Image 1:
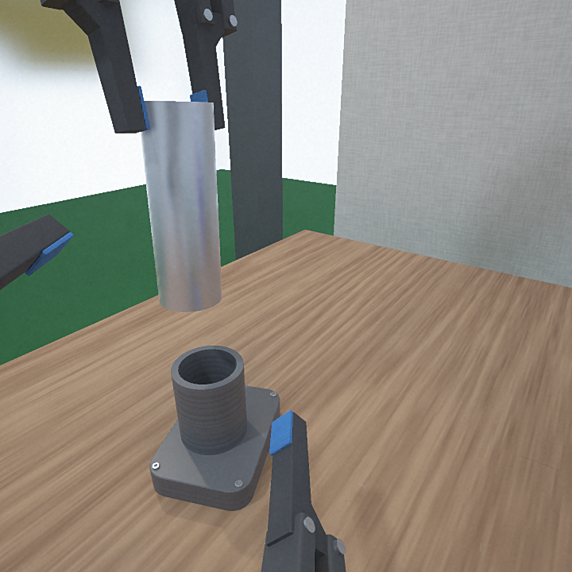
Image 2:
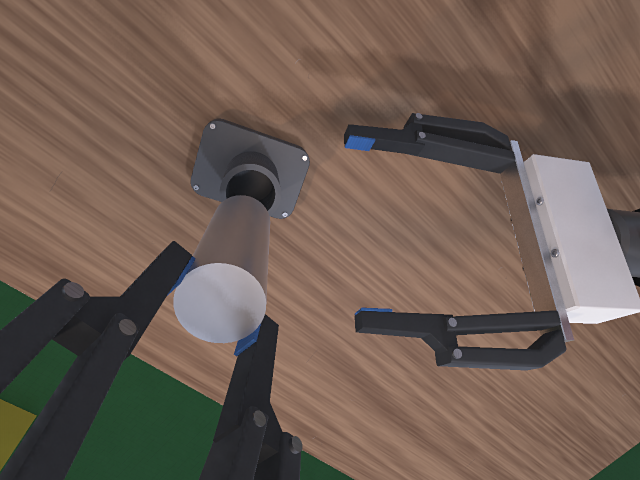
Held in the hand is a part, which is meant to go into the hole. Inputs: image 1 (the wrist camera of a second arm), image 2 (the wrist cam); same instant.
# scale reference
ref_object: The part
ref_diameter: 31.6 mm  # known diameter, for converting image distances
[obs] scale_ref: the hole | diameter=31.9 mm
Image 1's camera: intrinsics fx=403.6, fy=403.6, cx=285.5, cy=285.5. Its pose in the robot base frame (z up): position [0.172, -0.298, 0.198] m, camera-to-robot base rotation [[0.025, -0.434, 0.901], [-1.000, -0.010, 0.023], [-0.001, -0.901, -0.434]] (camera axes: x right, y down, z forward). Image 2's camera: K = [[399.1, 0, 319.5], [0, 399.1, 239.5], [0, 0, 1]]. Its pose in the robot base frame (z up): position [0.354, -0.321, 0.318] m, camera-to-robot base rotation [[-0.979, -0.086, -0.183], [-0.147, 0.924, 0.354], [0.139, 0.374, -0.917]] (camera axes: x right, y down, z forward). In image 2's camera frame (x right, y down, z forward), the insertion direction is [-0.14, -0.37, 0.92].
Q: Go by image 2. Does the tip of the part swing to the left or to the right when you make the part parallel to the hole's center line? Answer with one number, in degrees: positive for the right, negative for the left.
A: -2
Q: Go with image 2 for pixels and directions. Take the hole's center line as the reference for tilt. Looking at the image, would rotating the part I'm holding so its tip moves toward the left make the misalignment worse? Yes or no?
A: No
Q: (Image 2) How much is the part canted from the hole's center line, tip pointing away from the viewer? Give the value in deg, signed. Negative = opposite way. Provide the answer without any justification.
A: 1
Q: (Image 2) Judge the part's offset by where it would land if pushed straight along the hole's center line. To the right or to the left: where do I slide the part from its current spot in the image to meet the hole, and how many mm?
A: To the right, 3.5 mm
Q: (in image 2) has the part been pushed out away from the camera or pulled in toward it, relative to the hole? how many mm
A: pushed out away from the camera, 5.9 mm
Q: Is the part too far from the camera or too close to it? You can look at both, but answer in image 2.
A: Too far from the camera, by 5.9 mm.
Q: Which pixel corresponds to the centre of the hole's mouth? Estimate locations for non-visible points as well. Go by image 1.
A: (207, 365)
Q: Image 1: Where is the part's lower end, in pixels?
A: (191, 298)
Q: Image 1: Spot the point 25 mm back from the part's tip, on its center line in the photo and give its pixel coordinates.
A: (187, 252)
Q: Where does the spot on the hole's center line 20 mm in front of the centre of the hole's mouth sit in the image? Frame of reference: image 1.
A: (204, 335)
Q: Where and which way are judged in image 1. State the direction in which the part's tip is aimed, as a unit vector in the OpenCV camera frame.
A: [-0.02, 0.92, 0.40]
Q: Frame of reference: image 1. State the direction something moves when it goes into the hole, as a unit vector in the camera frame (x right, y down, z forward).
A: [0.00, 0.90, 0.43]
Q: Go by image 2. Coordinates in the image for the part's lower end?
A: (242, 222)
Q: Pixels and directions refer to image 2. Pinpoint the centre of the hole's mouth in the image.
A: (250, 194)
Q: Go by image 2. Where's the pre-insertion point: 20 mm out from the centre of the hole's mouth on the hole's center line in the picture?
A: (250, 203)
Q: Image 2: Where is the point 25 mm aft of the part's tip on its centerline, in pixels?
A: (238, 237)
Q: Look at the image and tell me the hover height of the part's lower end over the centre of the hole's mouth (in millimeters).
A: 40.1
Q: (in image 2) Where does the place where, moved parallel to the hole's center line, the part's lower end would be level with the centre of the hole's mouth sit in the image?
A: (244, 202)
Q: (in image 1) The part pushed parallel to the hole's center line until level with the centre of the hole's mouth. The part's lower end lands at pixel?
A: (198, 361)
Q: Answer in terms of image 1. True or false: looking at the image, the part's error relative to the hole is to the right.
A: False
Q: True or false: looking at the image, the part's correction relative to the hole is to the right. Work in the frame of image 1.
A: True
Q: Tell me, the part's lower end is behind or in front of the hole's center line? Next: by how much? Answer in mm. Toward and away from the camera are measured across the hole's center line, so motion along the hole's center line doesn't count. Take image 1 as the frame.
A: 5.0 mm behind
